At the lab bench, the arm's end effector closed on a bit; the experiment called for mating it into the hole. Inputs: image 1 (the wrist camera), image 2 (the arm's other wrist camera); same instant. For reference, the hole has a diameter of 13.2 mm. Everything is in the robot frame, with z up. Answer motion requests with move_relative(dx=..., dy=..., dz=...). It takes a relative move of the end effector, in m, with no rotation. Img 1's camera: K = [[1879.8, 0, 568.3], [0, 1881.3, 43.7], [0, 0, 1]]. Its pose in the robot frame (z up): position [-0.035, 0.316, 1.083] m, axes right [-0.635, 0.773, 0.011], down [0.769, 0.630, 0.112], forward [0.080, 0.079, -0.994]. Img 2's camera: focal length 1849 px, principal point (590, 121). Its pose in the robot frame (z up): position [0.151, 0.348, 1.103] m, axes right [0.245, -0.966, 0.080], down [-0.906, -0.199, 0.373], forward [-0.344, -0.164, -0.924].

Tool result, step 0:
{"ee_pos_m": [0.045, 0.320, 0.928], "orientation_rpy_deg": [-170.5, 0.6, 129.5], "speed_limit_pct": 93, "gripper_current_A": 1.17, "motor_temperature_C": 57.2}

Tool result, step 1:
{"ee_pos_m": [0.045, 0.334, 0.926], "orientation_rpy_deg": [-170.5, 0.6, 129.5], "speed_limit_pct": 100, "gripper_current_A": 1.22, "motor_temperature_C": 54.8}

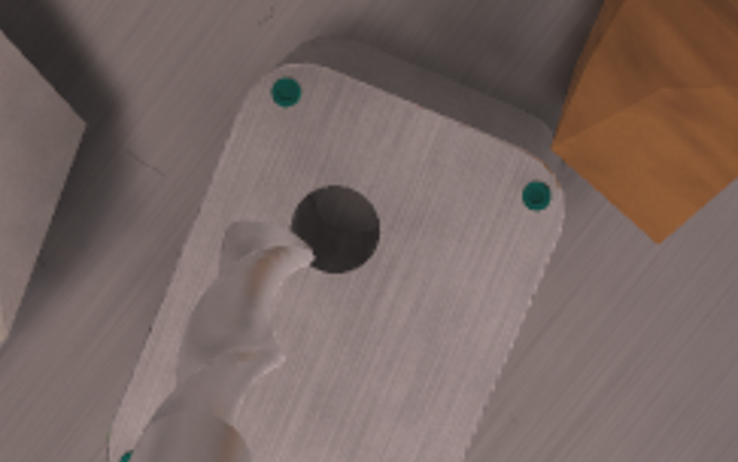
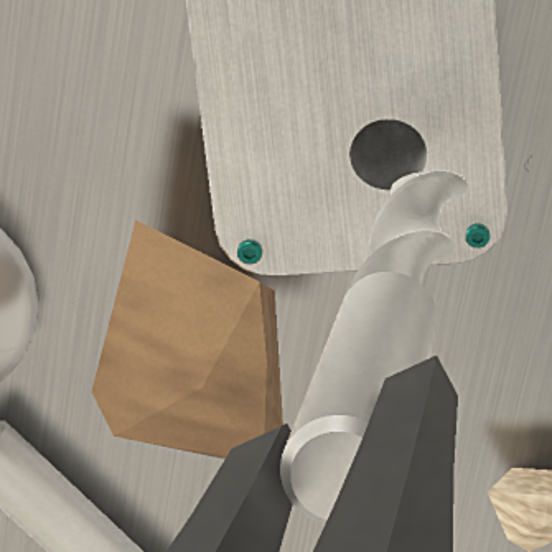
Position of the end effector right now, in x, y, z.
[0.045, 0.334, 0.926]
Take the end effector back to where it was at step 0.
move_relative(dx=0.000, dy=-0.014, dz=0.002)
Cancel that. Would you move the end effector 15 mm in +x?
move_relative(dx=0.015, dy=0.000, dz=0.000)
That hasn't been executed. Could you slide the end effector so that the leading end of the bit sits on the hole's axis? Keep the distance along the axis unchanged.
move_relative(dx=-0.003, dy=0.006, dz=0.000)
